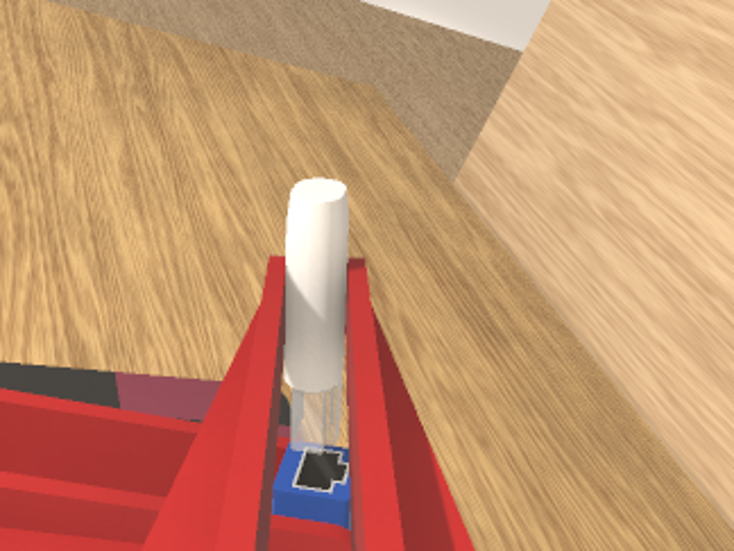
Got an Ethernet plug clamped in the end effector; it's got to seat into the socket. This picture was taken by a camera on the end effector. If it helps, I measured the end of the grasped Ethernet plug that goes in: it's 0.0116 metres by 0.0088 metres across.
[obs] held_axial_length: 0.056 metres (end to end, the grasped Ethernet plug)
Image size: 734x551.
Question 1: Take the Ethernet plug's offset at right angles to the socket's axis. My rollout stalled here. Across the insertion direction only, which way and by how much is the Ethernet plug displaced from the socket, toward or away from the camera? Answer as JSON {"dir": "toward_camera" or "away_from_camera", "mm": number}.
{"dir": "away_from_camera", "mm": 2.2}

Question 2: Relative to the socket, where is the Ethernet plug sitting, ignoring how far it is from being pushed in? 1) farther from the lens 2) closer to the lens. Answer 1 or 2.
1

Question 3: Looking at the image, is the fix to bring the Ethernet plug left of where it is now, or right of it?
The fix is to bring it right.

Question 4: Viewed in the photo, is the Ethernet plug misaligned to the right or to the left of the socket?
Left
